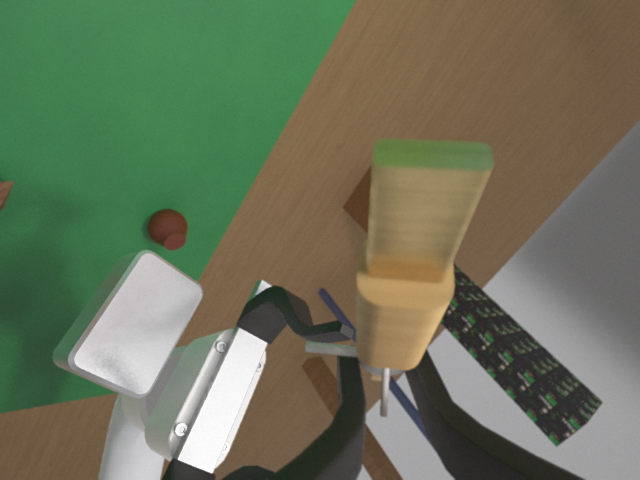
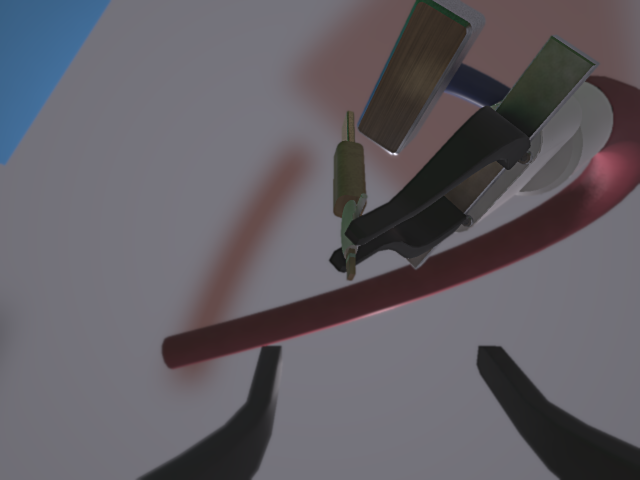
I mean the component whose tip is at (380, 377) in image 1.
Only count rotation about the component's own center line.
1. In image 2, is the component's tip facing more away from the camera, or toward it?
Toward
